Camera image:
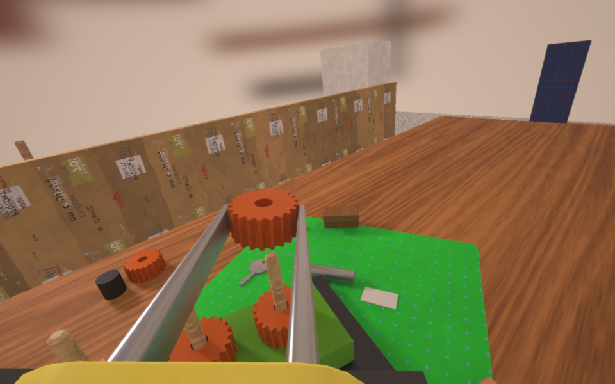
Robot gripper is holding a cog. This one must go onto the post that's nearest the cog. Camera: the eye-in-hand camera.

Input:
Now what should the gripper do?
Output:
Tilt the cog's top 5.9 deg left, pivoting on its lower end. Then push it straight on.

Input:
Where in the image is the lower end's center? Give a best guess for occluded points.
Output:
[265, 230]

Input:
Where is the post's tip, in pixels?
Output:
[270, 254]

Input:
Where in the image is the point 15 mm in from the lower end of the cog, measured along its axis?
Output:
[264, 210]

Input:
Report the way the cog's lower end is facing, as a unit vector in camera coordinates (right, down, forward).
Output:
[0.00, 0.91, 0.42]

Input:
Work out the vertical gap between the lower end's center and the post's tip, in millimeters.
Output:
20 mm

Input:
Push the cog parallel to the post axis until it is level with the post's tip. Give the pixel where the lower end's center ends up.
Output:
[270, 255]

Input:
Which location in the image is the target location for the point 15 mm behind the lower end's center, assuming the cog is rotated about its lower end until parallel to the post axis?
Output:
[261, 210]

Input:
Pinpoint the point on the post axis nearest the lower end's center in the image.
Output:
[265, 229]

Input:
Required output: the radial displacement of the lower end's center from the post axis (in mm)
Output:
1 mm
